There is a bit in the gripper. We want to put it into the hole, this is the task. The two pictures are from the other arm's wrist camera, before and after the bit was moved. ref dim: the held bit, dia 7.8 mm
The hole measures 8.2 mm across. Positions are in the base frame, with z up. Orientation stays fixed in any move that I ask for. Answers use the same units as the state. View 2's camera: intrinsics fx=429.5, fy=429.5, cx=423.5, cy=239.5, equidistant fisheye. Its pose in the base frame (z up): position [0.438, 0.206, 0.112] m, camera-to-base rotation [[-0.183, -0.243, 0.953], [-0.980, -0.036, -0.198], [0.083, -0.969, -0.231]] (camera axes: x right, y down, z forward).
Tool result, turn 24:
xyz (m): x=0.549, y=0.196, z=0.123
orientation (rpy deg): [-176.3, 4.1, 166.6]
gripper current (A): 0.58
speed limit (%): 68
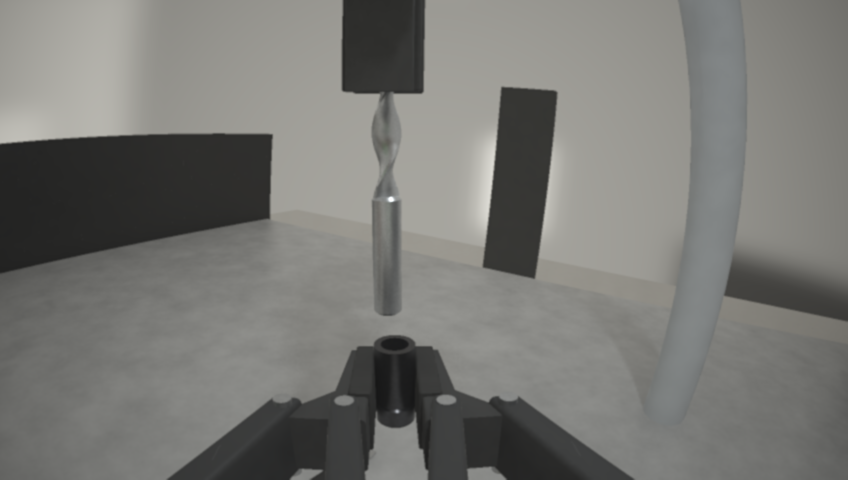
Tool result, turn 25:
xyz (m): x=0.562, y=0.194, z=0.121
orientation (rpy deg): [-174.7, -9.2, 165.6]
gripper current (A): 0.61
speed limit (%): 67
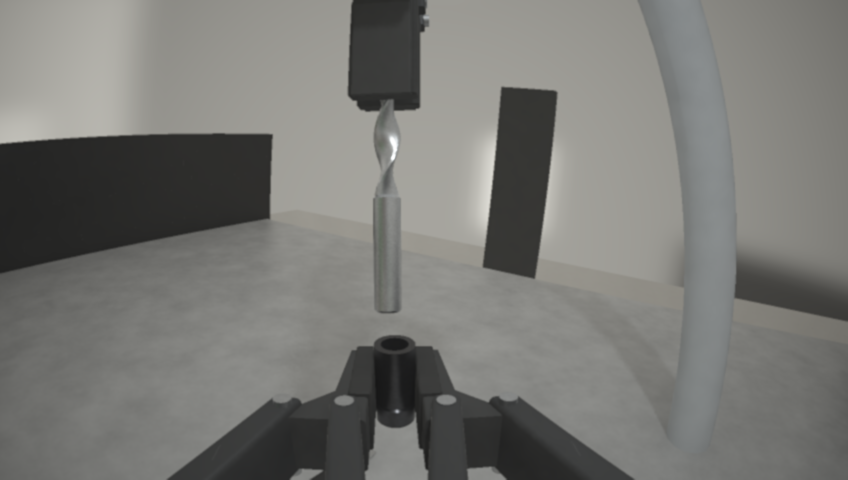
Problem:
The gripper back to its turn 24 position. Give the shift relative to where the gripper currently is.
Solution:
x=-0.013, y=0.002, z=0.002
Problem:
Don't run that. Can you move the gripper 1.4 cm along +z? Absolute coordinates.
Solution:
x=0.562, y=0.194, z=0.135
